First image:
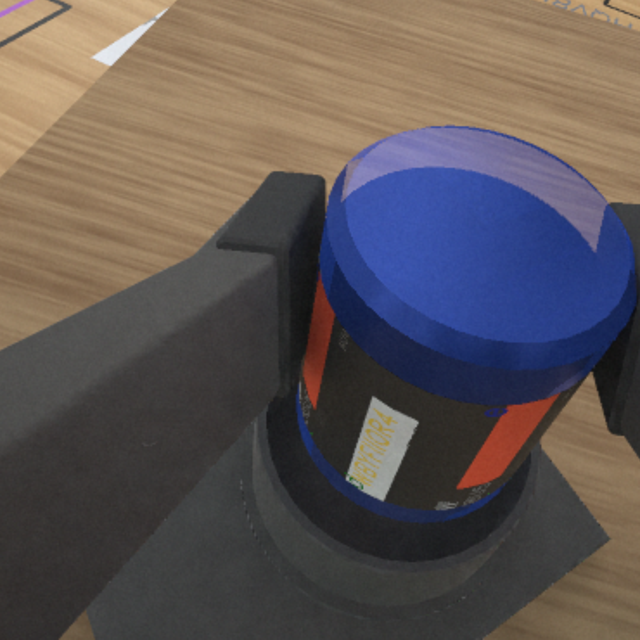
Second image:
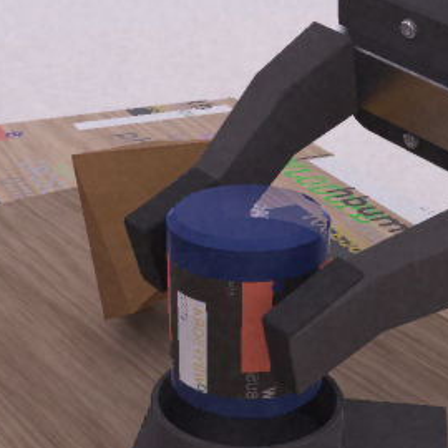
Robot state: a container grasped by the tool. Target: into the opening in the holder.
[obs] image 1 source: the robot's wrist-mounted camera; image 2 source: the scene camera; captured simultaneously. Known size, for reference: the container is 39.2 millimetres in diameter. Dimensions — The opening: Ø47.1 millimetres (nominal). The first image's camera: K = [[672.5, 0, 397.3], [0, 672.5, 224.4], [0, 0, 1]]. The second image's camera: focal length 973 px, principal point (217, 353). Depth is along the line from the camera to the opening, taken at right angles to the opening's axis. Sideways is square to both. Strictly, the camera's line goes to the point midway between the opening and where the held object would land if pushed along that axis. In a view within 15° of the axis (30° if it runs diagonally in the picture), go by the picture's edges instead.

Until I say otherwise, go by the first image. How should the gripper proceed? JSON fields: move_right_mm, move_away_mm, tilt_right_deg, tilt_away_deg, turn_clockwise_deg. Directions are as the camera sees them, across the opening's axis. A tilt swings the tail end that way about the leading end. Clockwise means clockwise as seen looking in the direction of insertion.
{"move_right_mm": -0.7, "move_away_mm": 0.0, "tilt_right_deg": 0, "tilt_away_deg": 0, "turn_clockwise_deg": 0}
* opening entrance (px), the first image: (402, 418)
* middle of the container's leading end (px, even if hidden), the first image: (410, 409)
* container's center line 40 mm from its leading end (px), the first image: (472, 260)
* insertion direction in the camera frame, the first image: [-0.19, 0.67, 0.72]
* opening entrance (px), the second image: (247, 395)
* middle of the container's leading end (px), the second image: (246, 382)
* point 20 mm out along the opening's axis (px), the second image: (248, 328)
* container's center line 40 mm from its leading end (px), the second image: (248, 241)
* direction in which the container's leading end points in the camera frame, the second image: [0.00, 0.87, 0.50]
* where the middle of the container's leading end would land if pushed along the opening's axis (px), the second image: (245, 394)
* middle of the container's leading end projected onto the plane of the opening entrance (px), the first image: (406, 419)
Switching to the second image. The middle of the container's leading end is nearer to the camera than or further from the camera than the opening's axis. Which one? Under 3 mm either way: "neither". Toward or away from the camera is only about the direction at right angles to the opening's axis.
neither
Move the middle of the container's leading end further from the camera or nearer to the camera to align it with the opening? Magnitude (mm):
nearer, 0.6 mm
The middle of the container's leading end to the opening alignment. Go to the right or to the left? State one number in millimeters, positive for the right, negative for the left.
+0.4
